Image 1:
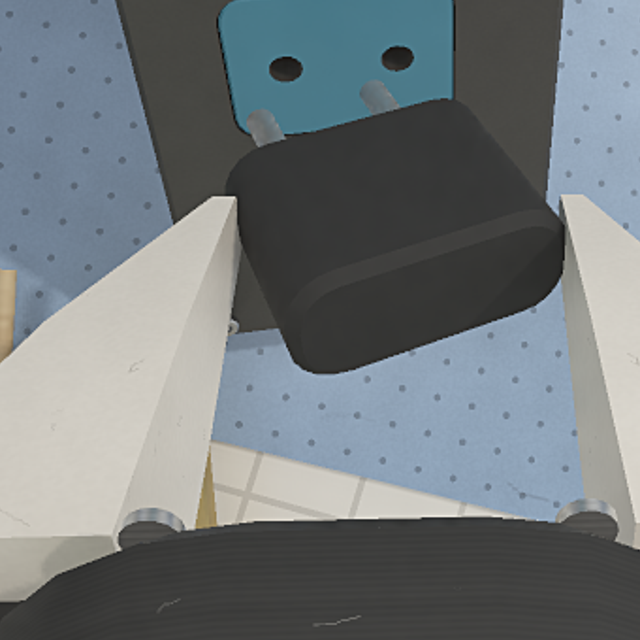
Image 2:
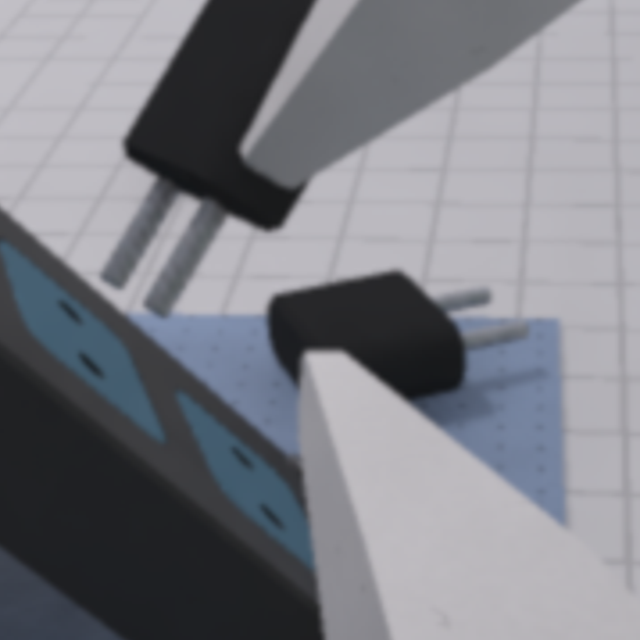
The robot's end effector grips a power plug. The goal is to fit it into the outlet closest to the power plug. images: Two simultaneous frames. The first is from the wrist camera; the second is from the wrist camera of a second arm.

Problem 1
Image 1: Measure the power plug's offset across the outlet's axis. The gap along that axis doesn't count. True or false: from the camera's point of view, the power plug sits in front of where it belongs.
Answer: True
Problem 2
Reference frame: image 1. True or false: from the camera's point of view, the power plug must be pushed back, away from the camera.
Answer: True
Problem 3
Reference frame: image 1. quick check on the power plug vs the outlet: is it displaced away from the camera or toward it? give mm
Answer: toward the camera, 1 mm
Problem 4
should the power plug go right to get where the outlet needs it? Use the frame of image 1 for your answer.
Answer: yes
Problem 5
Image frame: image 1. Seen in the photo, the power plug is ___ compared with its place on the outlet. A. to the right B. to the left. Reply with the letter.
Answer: B
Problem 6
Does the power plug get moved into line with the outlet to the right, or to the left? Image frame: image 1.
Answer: right
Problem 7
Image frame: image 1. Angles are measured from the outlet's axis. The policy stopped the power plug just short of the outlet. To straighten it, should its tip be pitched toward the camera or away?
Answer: Its tip should be pitched toward the camera.
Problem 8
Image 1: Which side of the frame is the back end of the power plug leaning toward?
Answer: Right
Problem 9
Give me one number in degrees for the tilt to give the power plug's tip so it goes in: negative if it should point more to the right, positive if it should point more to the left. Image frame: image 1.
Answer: -14°
